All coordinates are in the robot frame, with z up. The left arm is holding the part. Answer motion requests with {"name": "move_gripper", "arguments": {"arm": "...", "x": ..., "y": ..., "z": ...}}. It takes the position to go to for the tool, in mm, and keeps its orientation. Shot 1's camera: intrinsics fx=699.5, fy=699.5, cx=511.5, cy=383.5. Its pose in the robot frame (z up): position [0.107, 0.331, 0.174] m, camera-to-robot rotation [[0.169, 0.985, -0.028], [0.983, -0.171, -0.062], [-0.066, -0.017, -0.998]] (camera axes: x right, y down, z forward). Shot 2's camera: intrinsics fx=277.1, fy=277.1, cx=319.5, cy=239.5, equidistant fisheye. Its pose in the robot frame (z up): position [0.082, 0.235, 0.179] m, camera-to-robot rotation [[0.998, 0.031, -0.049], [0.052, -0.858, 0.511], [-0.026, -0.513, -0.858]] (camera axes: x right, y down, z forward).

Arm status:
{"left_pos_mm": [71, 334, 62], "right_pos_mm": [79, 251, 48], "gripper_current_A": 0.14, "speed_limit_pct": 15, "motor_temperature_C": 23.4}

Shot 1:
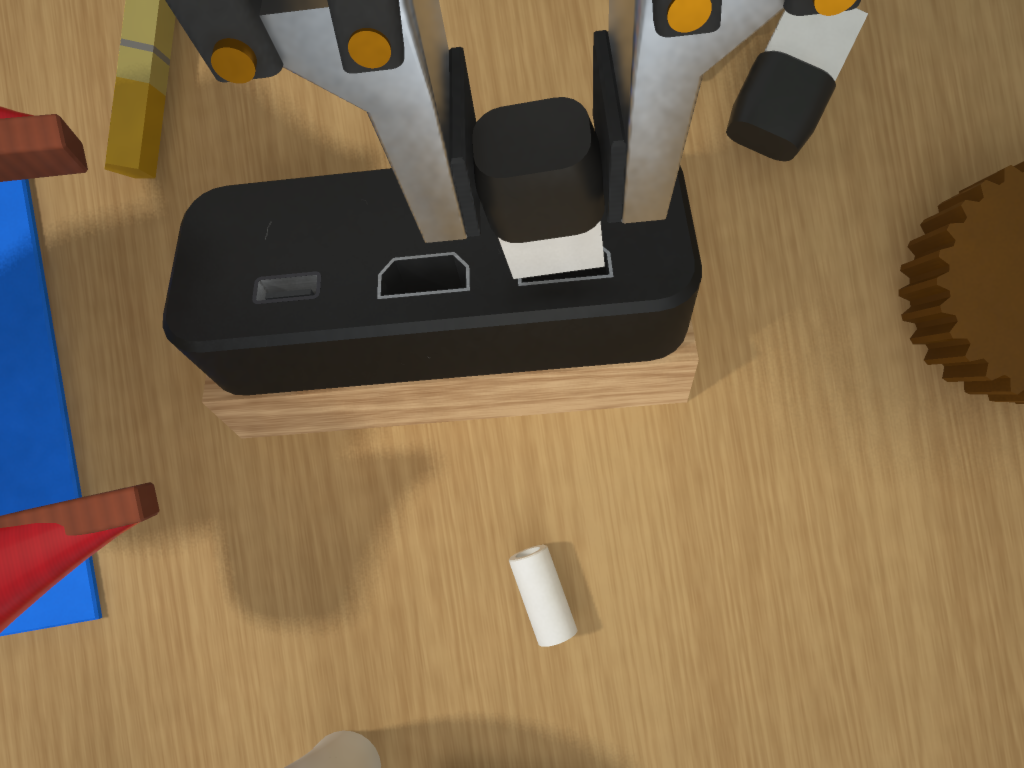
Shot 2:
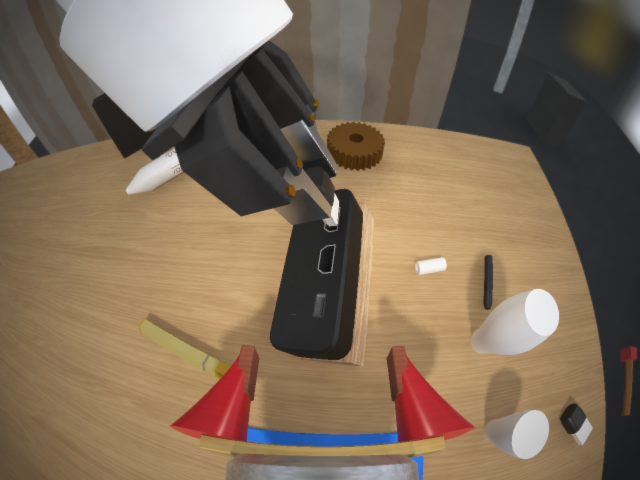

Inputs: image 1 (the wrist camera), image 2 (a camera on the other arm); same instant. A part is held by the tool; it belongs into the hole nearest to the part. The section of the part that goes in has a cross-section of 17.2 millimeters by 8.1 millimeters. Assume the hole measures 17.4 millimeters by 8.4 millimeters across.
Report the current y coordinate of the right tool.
251
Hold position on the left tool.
{"name": "move_gripper", "arguments": {"arm": "left", "x": 71, "y": 334, "z": 62}}
